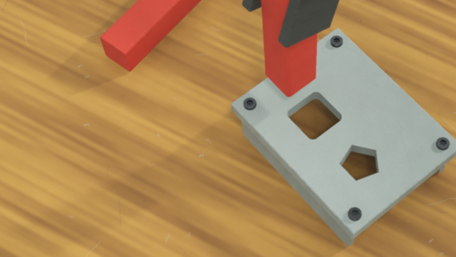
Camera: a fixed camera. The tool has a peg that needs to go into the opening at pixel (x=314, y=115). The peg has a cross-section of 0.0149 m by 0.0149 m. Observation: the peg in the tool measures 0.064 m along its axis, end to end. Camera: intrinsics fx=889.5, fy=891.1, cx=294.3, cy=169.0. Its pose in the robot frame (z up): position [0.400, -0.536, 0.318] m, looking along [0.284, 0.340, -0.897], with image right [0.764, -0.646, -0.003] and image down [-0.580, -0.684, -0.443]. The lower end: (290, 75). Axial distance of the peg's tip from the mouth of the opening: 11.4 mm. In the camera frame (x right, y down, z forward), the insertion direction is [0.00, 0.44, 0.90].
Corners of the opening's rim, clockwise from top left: (284, 113), (316, 89), (344, 117), (312, 141)
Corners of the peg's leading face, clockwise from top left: (263, 73), (293, 53), (317, 77), (288, 98)
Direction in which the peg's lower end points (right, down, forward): [0.00, 0.44, 0.90]
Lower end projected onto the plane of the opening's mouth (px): (290, 90)

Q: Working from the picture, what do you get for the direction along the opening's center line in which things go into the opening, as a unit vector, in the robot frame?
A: [0.00, 0.00, -1.00]

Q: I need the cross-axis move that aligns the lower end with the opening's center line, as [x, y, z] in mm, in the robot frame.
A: [-0.2, -14.8, 0.0]

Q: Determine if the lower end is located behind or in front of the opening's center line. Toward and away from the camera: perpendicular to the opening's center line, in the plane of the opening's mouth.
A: Behind

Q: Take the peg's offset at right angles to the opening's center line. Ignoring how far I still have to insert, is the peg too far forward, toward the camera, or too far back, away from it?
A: It's too far back.

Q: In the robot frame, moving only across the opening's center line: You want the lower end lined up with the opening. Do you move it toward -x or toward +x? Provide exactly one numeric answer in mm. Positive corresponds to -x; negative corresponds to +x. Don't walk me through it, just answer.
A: 0.2

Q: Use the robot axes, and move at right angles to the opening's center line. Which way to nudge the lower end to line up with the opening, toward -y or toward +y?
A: -y
